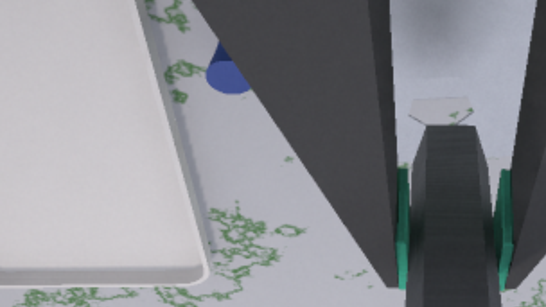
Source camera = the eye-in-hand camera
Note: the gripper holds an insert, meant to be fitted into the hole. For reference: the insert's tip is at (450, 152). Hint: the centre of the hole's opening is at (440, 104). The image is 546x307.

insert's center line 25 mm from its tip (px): (451, 203)
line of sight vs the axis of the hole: 26 degrees
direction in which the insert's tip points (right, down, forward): [-0.02, -0.57, 0.82]
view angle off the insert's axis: 29 degrees
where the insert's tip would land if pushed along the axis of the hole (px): (442, 84)
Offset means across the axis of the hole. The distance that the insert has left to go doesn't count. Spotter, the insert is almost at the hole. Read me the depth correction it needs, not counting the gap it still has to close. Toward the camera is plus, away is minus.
-6.6 mm
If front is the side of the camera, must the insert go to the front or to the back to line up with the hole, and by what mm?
To the back, 6.6 mm.
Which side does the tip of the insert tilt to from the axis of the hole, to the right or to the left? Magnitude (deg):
right, 2 degrees
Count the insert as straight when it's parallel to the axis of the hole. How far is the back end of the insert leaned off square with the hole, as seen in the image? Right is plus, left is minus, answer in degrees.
-2°
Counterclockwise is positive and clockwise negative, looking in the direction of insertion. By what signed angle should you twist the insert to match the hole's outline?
+3°
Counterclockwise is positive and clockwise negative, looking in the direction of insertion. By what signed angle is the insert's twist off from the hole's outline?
-3°
